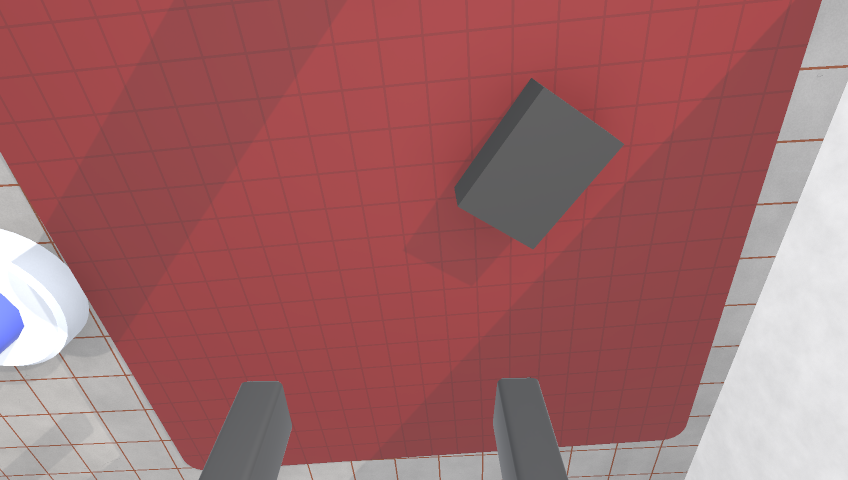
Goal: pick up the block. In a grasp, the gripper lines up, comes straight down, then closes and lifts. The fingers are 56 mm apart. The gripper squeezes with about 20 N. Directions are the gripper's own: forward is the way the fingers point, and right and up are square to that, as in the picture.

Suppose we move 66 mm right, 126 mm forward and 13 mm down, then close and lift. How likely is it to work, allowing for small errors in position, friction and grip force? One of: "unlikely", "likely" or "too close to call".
unlikely

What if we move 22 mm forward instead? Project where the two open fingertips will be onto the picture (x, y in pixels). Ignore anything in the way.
[307, 343] and [483, 341]

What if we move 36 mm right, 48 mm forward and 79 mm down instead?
[421, 432] and [543, 430]

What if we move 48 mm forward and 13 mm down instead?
[326, 320] and [472, 318]

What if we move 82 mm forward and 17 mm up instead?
[333, 213] and [467, 211]

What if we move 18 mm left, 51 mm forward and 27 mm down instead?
[287, 344] and [424, 342]

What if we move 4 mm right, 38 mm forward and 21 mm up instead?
[321, 261] and [492, 259]

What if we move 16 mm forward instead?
[302, 357] and [485, 355]

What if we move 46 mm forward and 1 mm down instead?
[322, 299] and [474, 297]
